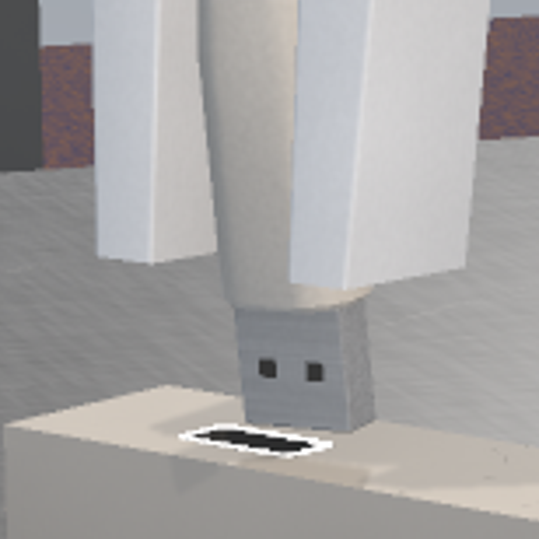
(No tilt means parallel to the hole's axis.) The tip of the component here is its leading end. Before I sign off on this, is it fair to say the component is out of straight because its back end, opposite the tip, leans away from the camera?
No

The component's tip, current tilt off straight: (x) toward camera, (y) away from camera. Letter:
y

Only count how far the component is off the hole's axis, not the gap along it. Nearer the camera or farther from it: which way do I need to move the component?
Farther from it.

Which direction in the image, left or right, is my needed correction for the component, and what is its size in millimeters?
Left, 5 mm

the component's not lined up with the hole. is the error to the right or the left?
to the right

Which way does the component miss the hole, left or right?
right

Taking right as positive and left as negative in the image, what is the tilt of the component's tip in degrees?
4.5°

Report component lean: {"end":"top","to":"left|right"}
{"end":"top","to":"left"}
